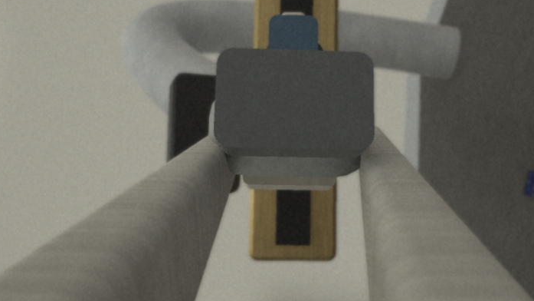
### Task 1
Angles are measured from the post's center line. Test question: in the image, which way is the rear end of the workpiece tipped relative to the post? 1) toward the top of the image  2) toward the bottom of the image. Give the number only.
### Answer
1
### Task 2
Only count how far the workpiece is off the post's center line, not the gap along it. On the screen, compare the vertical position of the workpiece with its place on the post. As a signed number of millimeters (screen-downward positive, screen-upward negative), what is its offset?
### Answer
+30 mm
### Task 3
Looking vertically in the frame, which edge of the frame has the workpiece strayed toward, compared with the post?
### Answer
The bottom edge
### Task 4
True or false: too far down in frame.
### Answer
True
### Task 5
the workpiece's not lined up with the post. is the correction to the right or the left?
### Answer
to the right
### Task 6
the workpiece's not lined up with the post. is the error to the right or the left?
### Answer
to the left
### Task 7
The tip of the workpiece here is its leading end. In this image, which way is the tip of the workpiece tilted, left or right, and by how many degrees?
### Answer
Left, 2 degrees
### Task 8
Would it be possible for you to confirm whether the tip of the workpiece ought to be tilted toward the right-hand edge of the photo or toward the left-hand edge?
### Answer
It ought to be tilted toward the right-hand edge.
